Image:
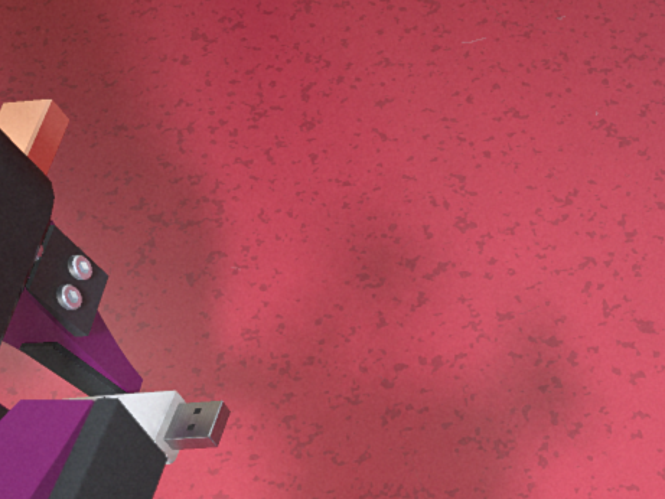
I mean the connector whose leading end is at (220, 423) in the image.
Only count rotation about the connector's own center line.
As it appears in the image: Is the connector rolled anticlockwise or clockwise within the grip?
Clockwise

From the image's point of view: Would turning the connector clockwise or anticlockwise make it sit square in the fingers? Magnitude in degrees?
Anticlockwise, 13 degrees

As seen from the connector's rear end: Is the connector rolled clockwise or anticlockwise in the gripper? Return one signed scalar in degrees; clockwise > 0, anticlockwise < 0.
-13

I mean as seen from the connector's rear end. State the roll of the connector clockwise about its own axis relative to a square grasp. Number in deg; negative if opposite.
-13

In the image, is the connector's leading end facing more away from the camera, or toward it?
Toward
